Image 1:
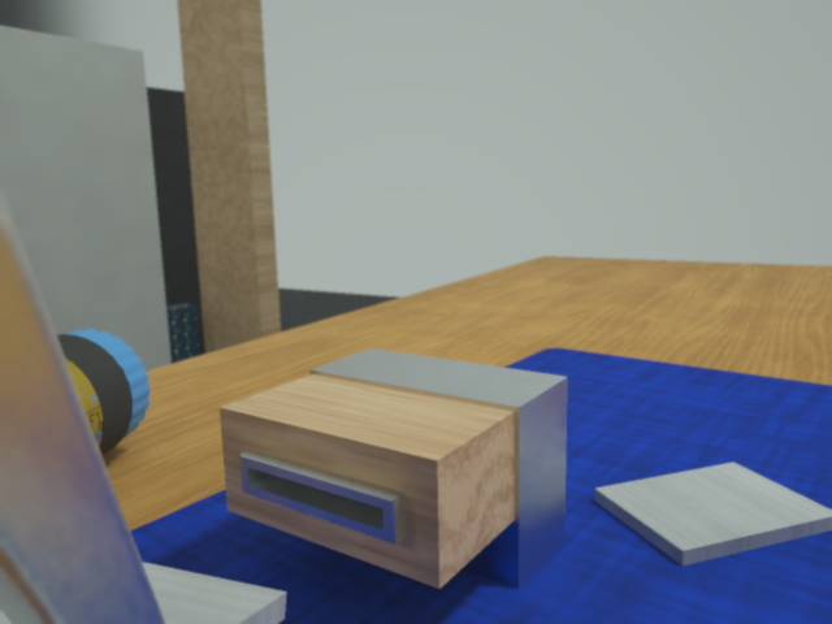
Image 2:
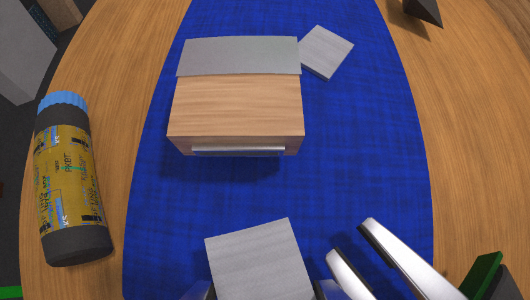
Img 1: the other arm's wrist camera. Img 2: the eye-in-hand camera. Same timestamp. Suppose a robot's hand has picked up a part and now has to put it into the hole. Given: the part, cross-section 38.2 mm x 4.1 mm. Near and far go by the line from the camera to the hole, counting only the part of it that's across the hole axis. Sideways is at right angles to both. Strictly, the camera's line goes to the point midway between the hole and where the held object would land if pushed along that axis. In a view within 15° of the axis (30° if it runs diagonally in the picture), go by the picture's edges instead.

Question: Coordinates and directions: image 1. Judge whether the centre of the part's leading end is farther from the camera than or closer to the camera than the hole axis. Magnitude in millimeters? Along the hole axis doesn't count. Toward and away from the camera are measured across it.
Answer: 3.5 mm closer

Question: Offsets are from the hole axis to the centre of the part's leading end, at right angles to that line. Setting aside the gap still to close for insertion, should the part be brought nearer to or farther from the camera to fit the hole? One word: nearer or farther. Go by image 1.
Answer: farther

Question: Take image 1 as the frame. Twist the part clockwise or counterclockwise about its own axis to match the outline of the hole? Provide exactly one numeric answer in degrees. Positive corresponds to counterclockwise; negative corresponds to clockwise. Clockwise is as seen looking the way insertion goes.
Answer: -1

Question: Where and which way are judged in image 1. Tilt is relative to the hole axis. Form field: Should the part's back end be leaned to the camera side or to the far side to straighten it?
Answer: The back end should be leaned 21° to the far side.

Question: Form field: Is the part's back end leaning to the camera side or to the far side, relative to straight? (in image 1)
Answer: The back end leans 21° to the camera side.

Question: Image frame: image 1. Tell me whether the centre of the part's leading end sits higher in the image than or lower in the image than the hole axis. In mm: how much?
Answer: 2.4 mm lower

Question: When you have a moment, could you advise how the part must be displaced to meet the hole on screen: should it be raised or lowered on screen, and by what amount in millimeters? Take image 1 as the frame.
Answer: Raised, 2.4 mm

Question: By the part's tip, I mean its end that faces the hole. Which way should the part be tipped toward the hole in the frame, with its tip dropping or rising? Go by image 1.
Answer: rising

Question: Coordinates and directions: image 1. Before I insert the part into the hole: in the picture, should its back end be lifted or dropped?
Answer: Dropped

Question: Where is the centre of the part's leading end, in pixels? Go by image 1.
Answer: (185,583)

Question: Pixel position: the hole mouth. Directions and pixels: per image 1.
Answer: (310,496)

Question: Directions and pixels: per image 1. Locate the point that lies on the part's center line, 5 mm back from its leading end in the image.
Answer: (165,592)

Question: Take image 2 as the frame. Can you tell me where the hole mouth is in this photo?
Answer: (238,153)

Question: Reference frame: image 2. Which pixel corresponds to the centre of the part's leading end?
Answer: (246,229)

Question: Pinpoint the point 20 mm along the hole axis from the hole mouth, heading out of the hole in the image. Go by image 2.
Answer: (237,195)

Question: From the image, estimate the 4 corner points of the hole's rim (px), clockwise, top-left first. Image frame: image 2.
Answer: (197,152), (279,152), (278,155), (200,155)

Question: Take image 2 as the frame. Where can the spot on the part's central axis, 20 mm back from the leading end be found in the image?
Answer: (258,272)

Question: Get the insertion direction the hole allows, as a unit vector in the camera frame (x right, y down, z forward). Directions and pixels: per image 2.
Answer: [-0.01, -0.94, 0.34]

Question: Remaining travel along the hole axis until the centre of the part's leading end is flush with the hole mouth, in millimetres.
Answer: 35.5 mm

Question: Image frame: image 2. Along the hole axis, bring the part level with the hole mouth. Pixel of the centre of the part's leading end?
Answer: (247,153)

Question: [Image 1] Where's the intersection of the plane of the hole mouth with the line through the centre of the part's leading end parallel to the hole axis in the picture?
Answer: (325,501)

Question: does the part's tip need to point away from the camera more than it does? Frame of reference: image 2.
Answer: no
